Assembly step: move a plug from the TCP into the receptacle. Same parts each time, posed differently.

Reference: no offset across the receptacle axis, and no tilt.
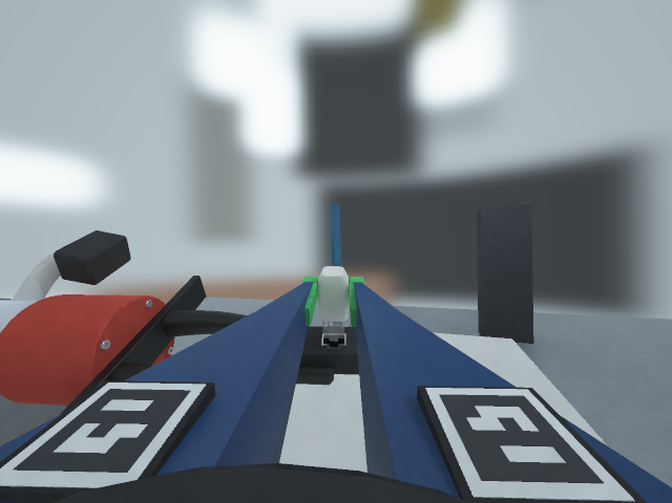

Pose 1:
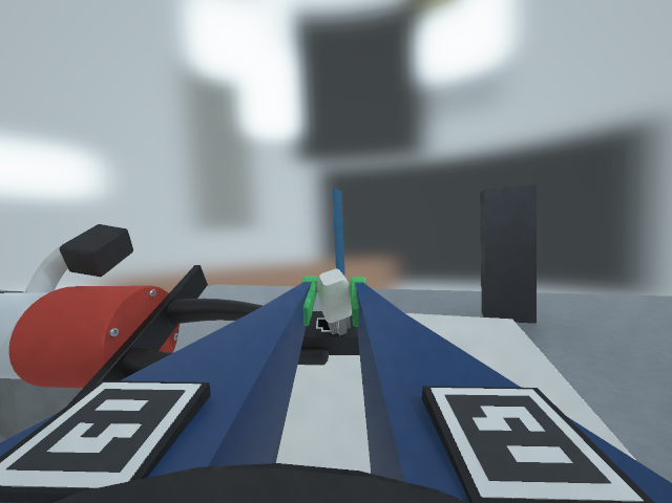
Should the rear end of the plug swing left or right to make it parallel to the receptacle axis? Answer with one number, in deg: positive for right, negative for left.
5
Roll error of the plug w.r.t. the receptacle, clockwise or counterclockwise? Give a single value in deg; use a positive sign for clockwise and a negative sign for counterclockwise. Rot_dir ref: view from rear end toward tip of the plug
-21
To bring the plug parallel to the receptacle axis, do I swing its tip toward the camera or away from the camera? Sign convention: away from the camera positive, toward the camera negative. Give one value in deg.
-9
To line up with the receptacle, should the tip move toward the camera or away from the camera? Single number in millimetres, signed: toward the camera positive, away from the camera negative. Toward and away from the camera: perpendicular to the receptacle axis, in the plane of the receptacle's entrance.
-4.8
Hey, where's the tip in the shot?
(339, 327)
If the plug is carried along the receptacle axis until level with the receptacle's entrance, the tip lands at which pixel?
(339, 328)
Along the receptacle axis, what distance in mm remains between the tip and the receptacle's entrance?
1.2 mm

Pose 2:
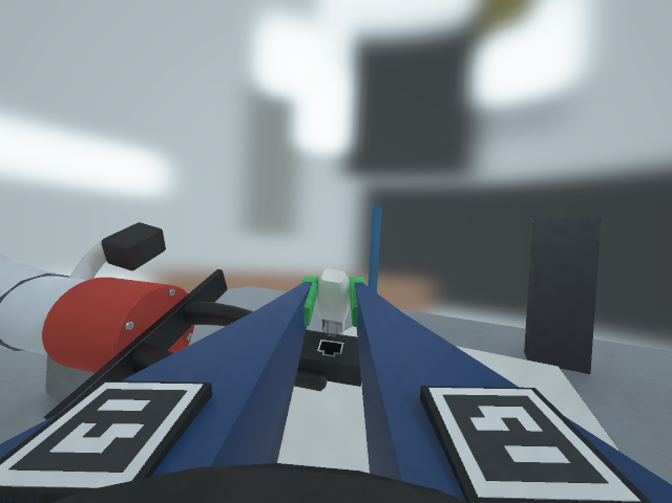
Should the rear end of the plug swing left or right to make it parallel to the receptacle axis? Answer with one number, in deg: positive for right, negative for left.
0
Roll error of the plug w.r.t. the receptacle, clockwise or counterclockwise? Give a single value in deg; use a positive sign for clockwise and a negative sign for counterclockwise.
2
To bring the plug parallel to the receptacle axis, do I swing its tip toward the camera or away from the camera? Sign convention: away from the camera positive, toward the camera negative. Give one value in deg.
-9
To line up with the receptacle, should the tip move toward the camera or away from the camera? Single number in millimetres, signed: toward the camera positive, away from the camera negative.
6.0
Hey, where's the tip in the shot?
(333, 329)
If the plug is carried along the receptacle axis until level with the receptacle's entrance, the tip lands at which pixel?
(333, 338)
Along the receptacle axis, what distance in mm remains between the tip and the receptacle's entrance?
7.8 mm

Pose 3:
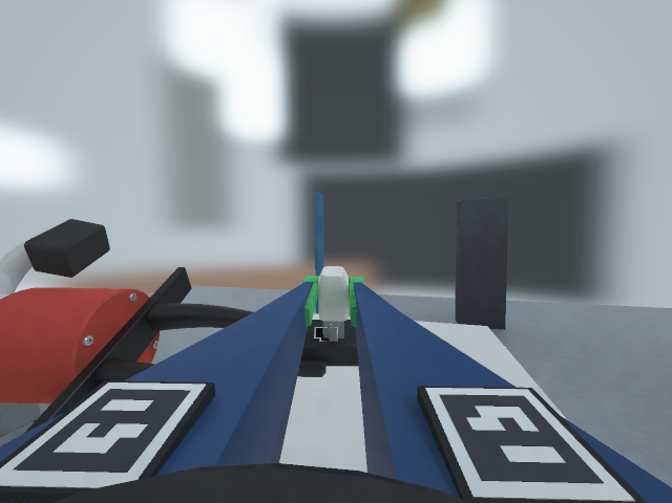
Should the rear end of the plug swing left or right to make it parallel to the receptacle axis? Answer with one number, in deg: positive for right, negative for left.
2
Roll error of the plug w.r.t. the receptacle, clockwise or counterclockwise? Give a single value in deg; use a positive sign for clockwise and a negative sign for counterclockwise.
3
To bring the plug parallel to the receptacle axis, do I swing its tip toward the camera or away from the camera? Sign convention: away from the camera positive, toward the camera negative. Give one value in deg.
2
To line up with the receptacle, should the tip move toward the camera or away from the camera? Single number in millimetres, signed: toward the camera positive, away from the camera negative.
-2.9
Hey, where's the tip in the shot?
(333, 334)
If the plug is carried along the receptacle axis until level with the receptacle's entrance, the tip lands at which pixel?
(333, 336)
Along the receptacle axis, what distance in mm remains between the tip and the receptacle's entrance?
2.0 mm
